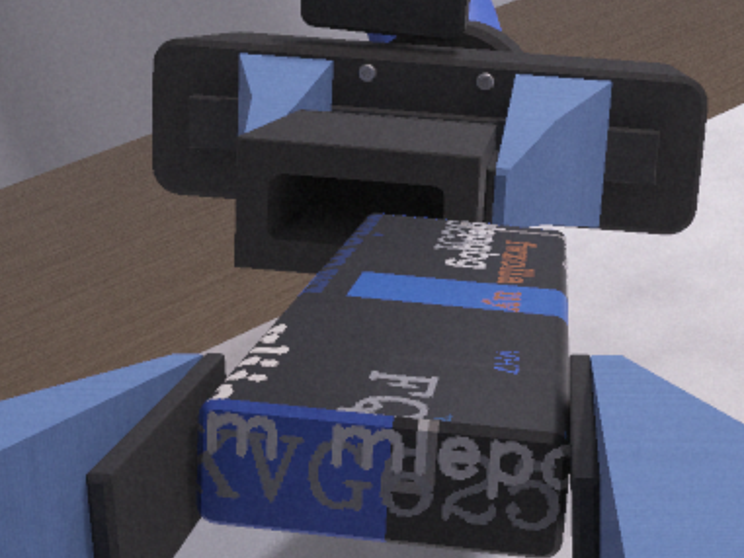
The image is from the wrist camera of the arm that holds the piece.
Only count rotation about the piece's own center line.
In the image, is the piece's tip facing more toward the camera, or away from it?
away

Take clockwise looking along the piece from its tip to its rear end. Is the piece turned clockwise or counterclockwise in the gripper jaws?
counterclockwise

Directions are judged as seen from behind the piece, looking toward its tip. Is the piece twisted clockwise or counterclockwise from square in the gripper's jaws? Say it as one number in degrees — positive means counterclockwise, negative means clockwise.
-5.8

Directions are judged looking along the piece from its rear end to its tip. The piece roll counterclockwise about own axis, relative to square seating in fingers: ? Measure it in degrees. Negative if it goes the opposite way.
-5.8
